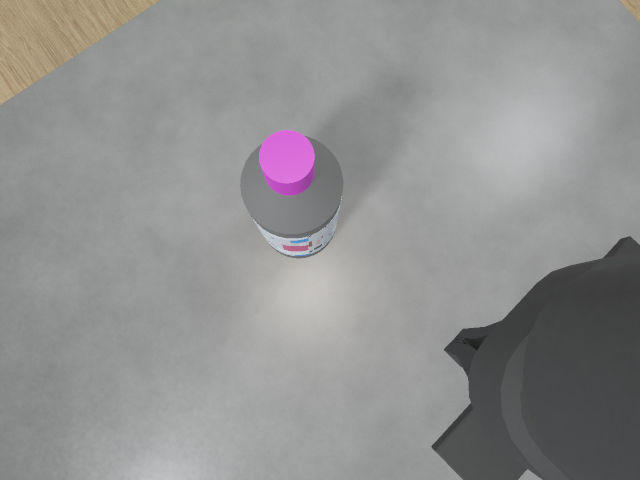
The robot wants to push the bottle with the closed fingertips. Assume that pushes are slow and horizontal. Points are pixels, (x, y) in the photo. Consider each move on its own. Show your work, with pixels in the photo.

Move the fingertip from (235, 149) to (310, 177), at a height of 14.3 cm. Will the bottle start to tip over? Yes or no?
Center of mass: (295, 202)
The push is 14.3 cm up, and the edge of the base is 3.1 cm past the center of mass.
Tipping takes table friction over about 0.2, and most tables have more.
Answer: Yes

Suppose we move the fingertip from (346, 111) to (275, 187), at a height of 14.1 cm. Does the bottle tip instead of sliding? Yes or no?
Center of mass: (295, 202)
The push is 14.1 cm up, and the edge of the base is 3.1 cm past the center of mass.
Tipping takes table friction over about 0.2, and most tables have more.
Answer: Yes
